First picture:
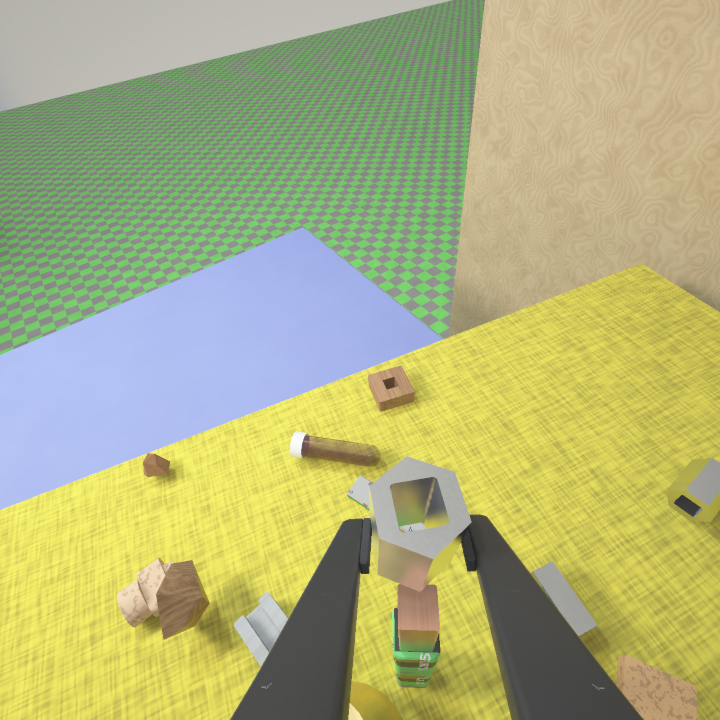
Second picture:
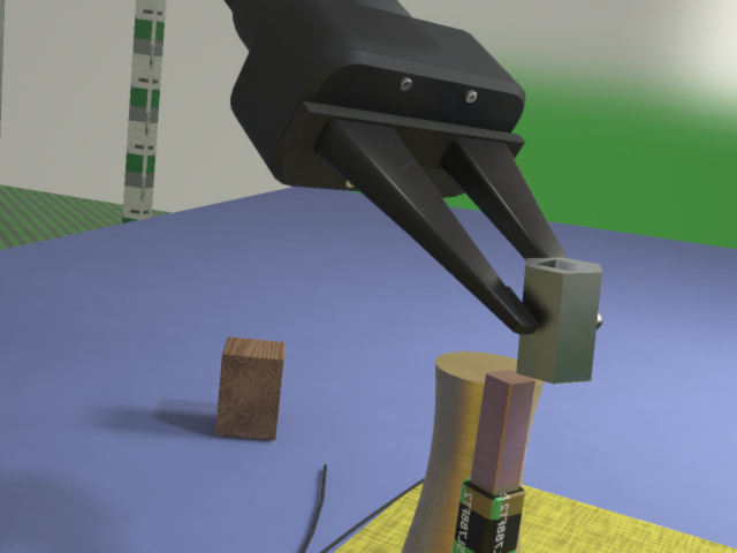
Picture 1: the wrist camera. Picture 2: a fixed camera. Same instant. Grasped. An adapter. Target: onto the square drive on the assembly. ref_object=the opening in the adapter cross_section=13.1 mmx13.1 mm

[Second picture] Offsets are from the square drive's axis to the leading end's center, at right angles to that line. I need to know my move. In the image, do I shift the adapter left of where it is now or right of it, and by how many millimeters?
Left of it, 13.6 mm

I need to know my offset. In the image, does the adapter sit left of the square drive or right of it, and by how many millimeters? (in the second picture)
Right of it, 13.6 mm

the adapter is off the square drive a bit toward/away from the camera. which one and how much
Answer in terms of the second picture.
toward, 8.7 mm

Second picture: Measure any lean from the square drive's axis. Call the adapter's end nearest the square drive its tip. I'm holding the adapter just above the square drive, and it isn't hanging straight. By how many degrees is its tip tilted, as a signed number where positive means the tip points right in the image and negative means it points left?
4°

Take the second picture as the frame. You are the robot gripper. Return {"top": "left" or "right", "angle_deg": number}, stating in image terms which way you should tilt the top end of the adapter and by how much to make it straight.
{"top": "right", "angle_deg": 4}

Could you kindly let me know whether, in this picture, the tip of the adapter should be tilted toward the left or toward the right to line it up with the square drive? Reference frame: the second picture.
The tip should be tilted toward the left.
